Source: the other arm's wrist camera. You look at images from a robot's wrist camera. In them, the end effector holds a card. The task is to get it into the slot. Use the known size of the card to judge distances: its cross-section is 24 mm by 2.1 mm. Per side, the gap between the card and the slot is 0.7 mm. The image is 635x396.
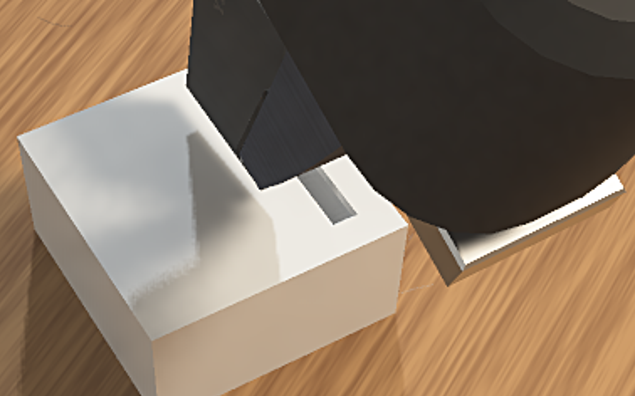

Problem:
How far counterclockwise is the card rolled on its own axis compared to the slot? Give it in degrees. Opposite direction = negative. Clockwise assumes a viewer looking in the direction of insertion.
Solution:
1
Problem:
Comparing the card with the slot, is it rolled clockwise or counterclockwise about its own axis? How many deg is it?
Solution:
Counterclockwise, 1°
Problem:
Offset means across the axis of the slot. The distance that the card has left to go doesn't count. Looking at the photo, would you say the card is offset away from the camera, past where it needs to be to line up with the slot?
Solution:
Yes
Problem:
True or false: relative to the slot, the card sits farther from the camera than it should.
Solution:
True
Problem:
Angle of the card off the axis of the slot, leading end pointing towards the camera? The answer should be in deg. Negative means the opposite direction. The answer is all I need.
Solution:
0
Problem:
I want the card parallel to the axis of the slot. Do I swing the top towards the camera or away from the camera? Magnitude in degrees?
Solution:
0°
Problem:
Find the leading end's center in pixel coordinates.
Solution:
(228, 136)
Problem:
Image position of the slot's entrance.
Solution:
(301, 164)
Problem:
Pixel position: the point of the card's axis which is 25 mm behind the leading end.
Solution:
(243, 17)
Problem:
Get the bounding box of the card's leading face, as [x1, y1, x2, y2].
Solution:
[185, 83, 272, 191]
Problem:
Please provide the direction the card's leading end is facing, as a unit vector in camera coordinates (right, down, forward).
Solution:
[-0.13, 0.48, 0.87]
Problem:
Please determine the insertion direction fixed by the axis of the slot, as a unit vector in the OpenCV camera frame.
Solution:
[-0.04, 0.49, 0.87]
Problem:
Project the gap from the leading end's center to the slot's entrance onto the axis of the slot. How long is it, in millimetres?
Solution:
3.5 mm
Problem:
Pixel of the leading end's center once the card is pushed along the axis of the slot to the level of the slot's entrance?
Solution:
(228, 151)
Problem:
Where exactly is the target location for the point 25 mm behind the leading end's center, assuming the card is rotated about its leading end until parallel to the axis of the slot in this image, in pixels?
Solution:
(226, 15)
